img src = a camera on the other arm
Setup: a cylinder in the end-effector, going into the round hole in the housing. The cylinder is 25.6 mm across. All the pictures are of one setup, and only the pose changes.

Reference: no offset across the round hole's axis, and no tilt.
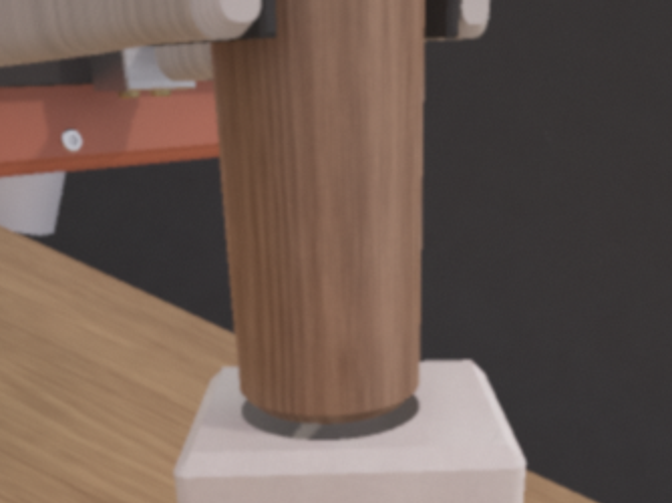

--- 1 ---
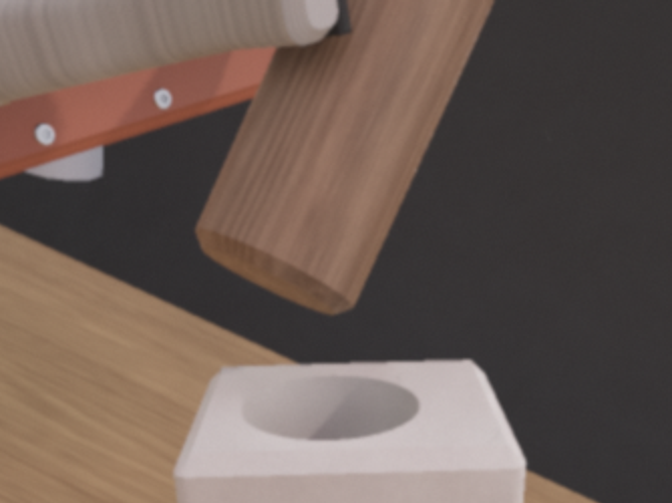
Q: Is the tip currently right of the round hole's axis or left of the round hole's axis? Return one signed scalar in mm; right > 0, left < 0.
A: -8.0
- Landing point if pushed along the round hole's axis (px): (276, 379)

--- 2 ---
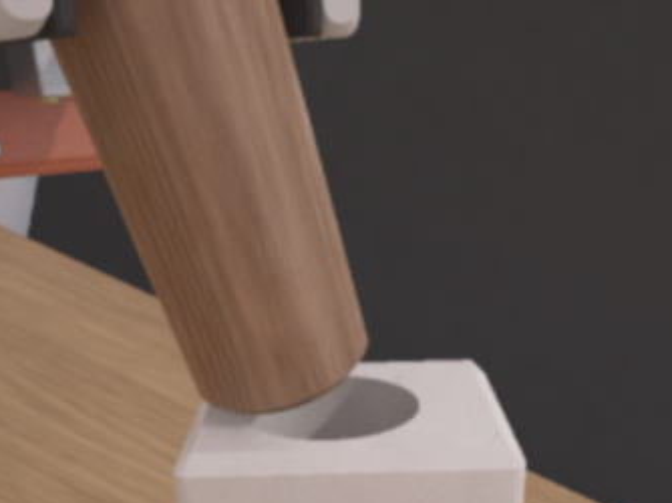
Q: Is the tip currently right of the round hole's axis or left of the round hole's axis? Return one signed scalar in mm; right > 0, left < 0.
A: -6.4
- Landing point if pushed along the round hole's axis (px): (286, 398)

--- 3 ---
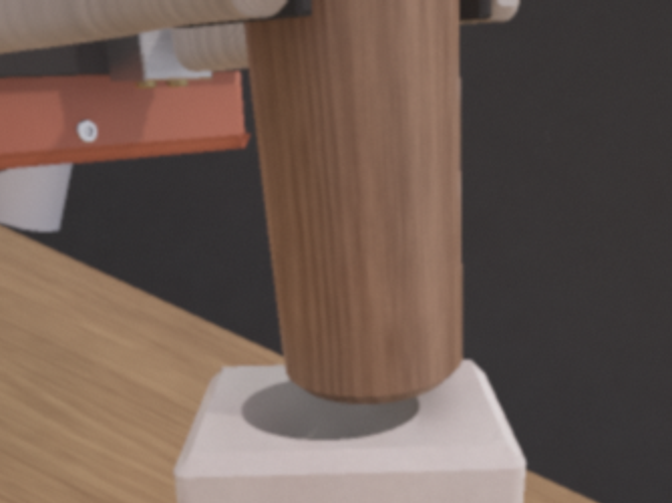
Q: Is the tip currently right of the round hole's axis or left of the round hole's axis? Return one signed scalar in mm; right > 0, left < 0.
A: 6.4
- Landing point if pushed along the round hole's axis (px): (374, 396)

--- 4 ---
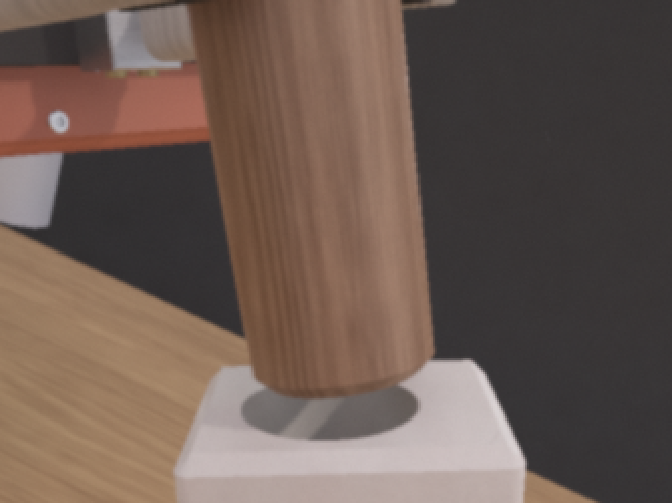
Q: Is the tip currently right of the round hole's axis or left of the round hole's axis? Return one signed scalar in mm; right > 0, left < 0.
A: 2.2
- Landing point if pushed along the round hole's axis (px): (345, 405)

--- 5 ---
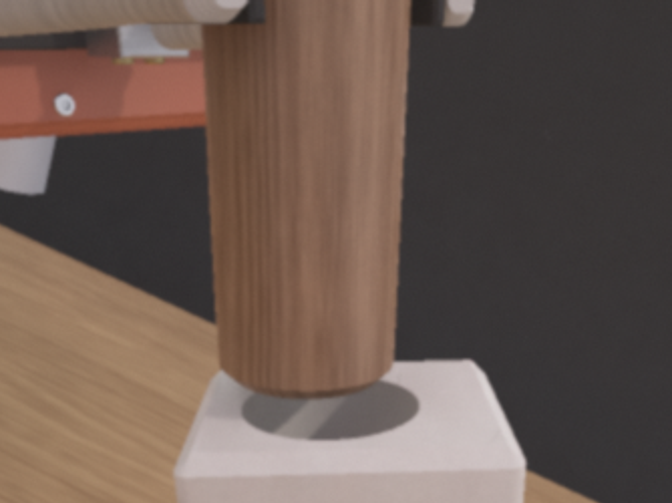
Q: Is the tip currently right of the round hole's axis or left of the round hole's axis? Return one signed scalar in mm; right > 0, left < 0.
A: -3.3
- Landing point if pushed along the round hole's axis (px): (307, 394)

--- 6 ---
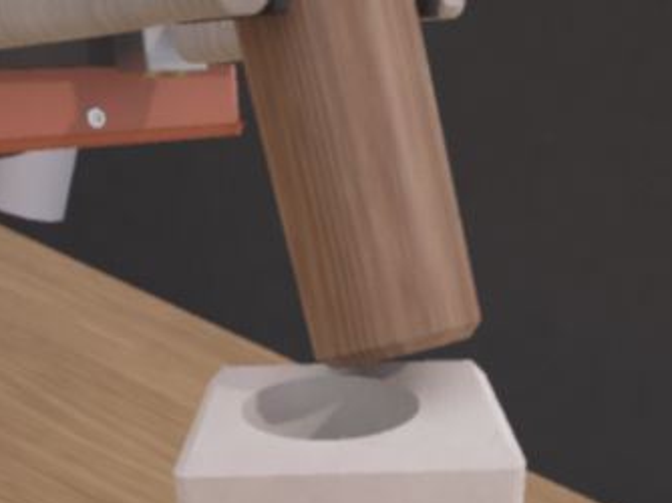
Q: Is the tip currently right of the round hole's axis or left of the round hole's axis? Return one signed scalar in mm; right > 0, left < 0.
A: 10.5
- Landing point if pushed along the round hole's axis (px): (400, 380)

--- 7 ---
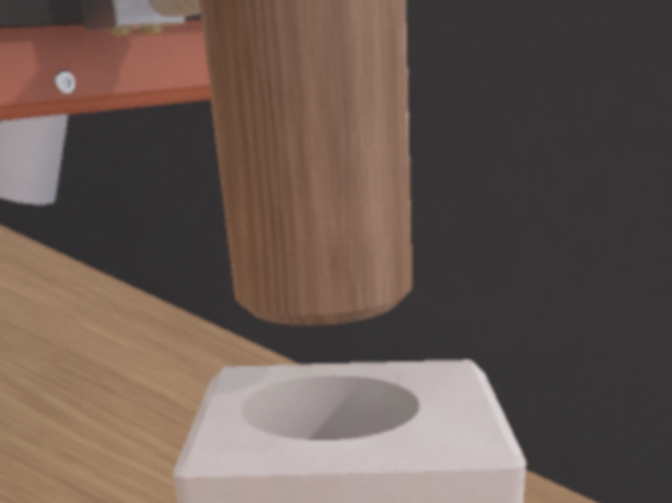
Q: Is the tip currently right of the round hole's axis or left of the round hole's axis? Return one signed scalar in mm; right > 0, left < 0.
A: -0.3
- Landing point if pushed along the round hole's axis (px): (327, 386)
